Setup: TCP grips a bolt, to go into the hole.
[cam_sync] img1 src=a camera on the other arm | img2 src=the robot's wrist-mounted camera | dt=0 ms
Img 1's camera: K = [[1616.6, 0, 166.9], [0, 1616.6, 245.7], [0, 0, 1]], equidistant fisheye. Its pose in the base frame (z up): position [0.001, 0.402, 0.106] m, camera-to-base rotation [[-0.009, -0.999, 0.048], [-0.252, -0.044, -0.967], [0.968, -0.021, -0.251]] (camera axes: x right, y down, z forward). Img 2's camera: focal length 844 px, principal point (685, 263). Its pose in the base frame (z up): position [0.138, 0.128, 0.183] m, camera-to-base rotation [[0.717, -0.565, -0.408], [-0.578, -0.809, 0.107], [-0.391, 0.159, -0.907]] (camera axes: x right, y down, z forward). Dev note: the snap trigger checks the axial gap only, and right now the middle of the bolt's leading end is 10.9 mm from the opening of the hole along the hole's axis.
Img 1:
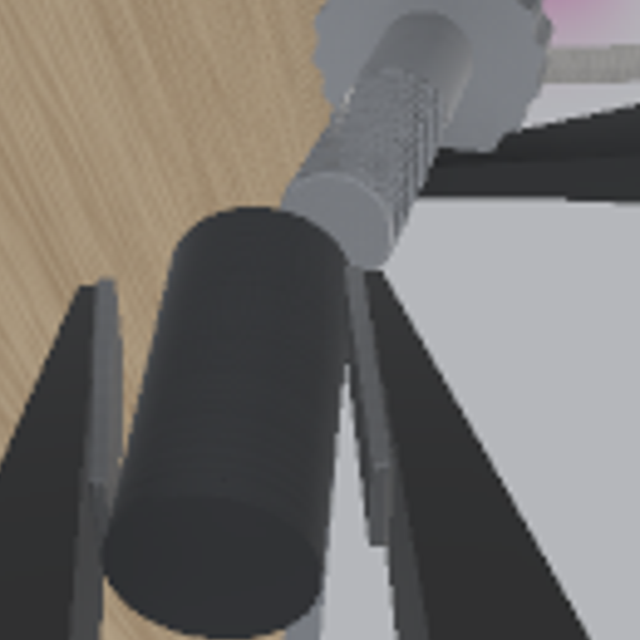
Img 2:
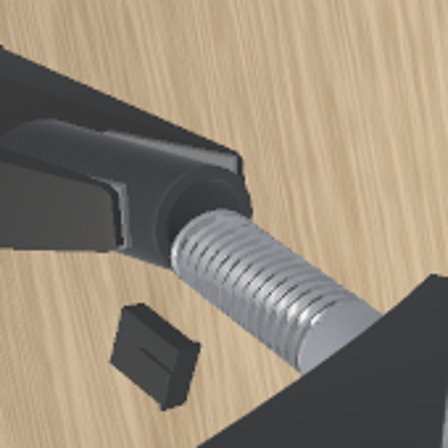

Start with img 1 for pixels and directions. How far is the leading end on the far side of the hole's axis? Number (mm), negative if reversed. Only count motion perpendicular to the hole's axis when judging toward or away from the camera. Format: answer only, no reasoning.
-0.8

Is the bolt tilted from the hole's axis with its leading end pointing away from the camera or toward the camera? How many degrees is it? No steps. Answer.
9° toward

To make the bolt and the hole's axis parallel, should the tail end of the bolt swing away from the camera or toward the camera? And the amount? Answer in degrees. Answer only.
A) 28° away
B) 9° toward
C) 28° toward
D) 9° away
B
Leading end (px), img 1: (334, 229)
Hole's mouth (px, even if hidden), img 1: (261, 278)
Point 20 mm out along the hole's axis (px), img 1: (276, 183)
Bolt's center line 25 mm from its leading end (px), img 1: (376, 150)
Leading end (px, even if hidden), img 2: (211, 246)
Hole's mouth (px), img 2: (206, 221)
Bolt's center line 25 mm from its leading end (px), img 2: (295, 308)
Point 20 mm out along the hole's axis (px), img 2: (284, 245)
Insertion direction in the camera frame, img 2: [-0.92, -0.24, 0.31]
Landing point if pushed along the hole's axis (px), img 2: (169, 232)
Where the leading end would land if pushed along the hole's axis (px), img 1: (328, 283)

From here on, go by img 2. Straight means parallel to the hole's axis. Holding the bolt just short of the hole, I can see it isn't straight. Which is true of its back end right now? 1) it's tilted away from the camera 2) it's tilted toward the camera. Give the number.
2

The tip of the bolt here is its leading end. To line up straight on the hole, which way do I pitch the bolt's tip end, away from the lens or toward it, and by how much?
Toward the lens, 4°

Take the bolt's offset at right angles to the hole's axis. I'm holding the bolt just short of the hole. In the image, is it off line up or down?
down

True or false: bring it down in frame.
False
